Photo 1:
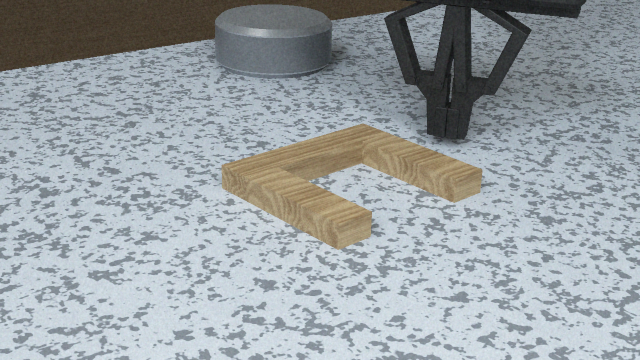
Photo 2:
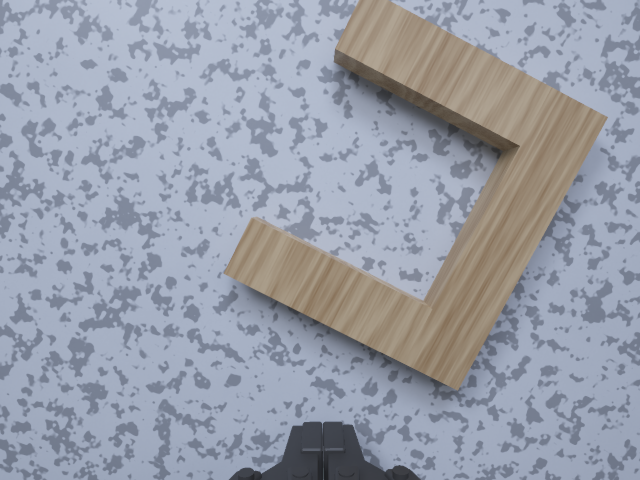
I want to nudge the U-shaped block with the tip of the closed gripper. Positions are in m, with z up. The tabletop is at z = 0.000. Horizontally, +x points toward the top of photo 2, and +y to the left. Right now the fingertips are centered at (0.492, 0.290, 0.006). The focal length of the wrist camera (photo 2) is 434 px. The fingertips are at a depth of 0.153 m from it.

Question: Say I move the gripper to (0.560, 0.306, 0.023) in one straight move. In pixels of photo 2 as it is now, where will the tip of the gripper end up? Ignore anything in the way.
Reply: (270, 252)

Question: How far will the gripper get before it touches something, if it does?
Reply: All the way
